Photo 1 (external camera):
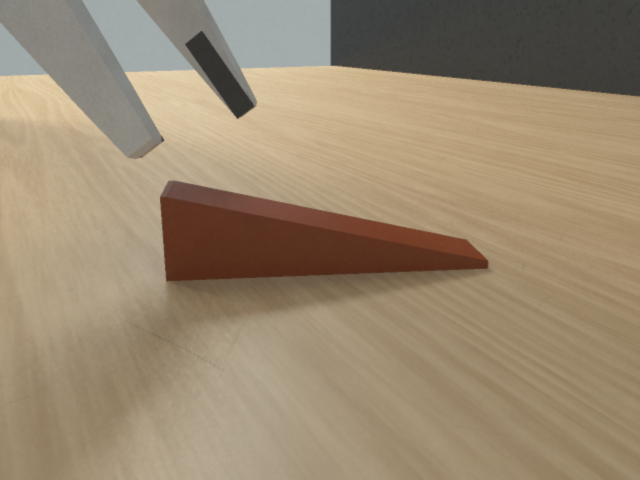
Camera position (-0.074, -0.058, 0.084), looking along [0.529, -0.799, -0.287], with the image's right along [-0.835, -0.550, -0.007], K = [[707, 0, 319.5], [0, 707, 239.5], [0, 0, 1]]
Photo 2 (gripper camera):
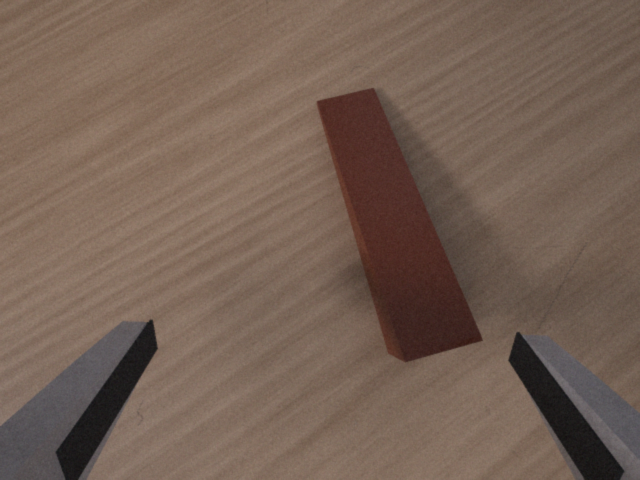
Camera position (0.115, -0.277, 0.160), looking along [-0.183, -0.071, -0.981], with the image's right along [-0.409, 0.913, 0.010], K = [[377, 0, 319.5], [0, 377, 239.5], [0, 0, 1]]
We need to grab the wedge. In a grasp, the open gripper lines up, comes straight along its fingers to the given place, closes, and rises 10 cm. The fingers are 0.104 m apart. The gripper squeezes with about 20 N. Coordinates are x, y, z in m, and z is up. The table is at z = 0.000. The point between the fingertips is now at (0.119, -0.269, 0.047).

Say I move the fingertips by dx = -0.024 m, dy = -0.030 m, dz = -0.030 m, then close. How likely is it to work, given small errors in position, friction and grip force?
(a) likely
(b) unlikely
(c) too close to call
b
